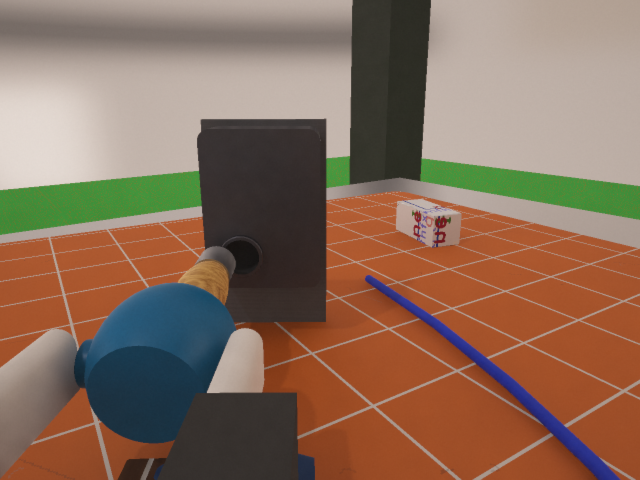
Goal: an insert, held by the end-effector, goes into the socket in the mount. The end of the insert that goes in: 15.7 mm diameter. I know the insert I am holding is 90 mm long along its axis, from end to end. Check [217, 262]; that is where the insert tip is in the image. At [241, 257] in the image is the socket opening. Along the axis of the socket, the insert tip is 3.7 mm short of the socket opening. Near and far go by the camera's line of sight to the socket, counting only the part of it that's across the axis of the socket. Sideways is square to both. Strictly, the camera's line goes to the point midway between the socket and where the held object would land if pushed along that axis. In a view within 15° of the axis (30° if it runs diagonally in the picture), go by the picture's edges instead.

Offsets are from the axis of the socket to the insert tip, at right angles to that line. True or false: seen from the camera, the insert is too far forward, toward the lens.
False
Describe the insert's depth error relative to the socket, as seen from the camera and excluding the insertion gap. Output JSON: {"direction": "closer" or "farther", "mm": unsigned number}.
{"direction": "farther", "mm": 6}
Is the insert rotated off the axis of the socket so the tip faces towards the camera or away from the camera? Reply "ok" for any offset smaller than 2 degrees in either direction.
towards
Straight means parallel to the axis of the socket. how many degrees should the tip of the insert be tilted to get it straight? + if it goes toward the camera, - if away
-3°
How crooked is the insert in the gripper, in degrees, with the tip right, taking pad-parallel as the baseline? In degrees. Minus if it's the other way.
0
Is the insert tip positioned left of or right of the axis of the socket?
left
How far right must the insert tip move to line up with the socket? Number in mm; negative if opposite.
8
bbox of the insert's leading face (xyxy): [200, 246, 235, 278]
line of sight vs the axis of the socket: 21 degrees
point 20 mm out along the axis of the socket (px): [233, 273]
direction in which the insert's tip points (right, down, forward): [0.00, -0.34, 0.94]
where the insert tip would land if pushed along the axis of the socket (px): [219, 259]
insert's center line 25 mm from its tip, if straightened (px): [204, 284]
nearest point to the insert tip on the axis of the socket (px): [239, 260]
